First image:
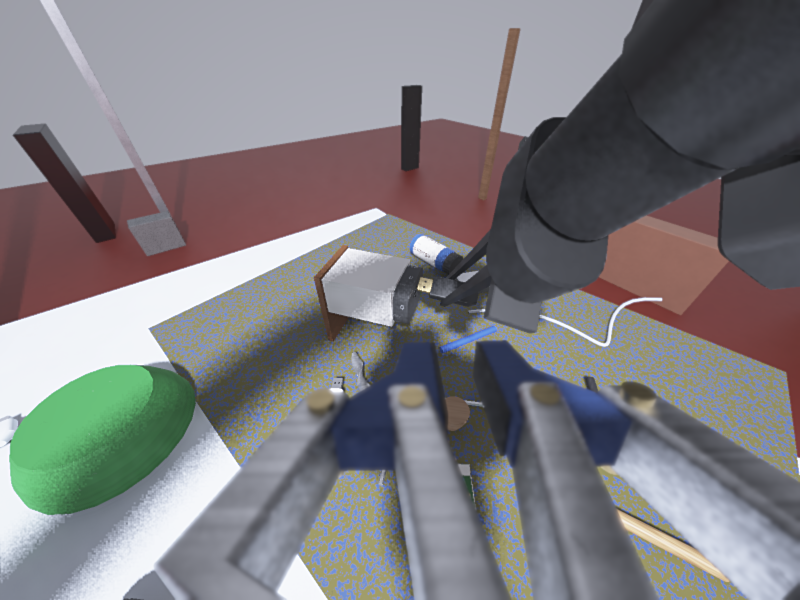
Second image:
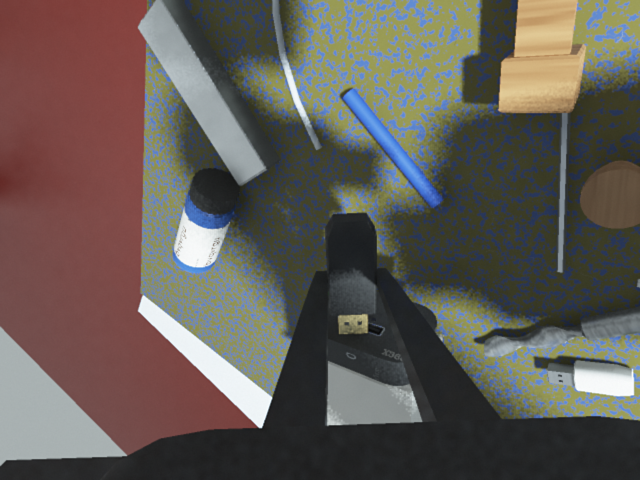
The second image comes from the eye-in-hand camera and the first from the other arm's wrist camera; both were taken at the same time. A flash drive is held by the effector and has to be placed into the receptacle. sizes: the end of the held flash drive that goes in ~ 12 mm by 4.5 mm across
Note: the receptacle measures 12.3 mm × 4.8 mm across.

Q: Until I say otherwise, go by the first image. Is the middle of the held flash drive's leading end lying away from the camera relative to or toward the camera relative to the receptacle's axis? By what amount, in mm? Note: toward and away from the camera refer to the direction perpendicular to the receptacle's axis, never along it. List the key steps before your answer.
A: The first image: tip at (418, 283), receptacle at (415, 291)
The second image: tip at (353, 330), receptacle at (368, 327)
Let g be the gap along the axis, d the offset away from the first image's camera, and s the offset downward in the first image
s ≈ -7.5 mm
In the first image it looks 1.6 mm out along the axis: 0.98 g + 0.18 d = 1.6
In the second image it looks -1.3 mm out along the axis: 0.73 g + 0.62 d + 0.28 s = -1.3
Solving: g = 1.8 mm, d = -0.8 mm
Answer: toward, 0.8 mm
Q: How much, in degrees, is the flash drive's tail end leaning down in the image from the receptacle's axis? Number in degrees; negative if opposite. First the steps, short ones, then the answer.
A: Tip at (418, 283)
50 mm back along its center line: (474, 296)
If it were straight, that would be at (474, 294)
The difference has a component of 1.5 px down in the image
At about 1.15 px/mm, that's 1.5 / 1.15 = 1.3 mm
Its tail end leans asin(1.3 / 50) = 1° that way, so its tip points up in the image
Answer: 1
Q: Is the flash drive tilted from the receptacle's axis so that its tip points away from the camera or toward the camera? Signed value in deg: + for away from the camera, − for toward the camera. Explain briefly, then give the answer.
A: If it were straight, the flash drive would be seen about 80° from end-on
It's seen about 82° from end-on
Its tail end leans 82 - 80 = 2° away from the camera, so its tip points toward the camera
Answer: -2
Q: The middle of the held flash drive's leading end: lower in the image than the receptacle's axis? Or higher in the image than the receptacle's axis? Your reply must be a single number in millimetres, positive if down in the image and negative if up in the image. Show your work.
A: Tip at (418, 283), receptacle at (415, 291)
Gap along the axis ≈ 1.8 mm
Pushed straight in, it lands at (416, 283)
Its miss has a component of 8.2 px up in the image
Scale that way ≈ 1.1 px/mm
Offset = 8.2 / 1.1 = 7.5 mm
Answer: -7.5
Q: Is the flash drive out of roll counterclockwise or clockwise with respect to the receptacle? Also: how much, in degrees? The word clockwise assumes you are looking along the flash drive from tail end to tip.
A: counterclockwise, 31°
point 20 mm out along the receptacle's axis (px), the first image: (437, 296)
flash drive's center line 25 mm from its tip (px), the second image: (351, 281)
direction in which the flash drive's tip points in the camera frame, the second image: [0.06, 0.88, 0.48]
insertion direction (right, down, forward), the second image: [0.07, 0.85, 0.52]
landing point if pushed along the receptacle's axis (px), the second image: (353, 333)
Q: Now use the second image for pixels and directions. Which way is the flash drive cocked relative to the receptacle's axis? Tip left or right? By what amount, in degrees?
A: 0°
